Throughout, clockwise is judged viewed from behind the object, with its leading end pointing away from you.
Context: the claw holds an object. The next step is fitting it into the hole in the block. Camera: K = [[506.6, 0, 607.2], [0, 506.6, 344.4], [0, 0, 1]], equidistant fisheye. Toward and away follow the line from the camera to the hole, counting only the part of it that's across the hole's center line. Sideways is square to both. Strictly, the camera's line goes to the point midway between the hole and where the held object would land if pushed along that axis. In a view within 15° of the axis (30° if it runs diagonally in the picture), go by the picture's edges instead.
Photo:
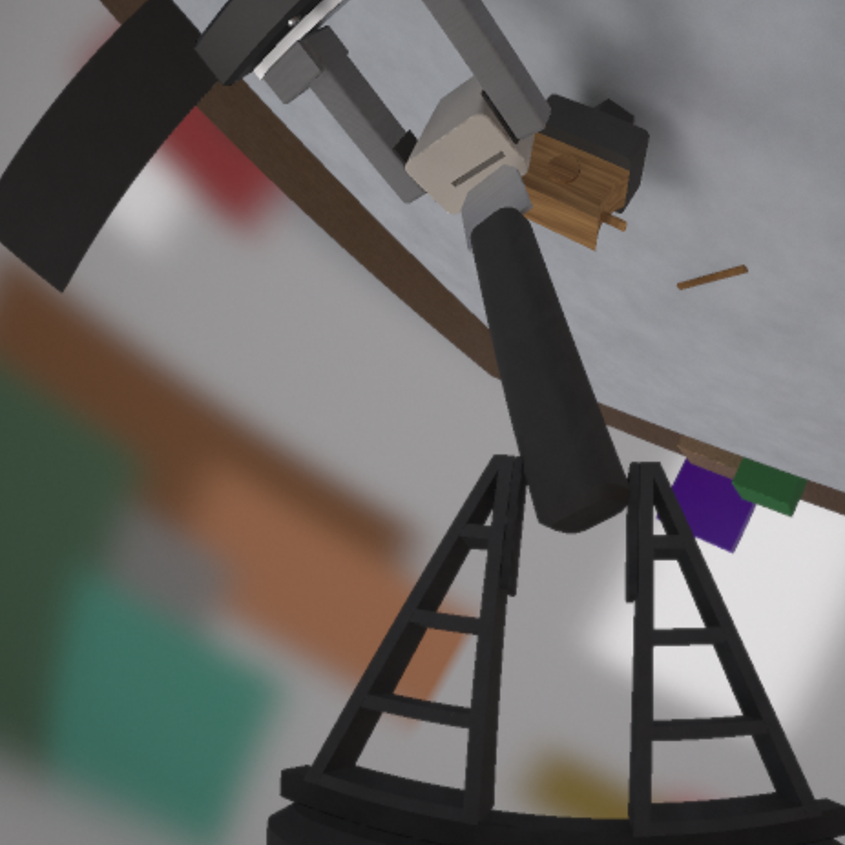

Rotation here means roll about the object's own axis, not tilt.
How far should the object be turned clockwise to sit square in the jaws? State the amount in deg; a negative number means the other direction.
32.0
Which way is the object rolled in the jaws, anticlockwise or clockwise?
anticlockwise
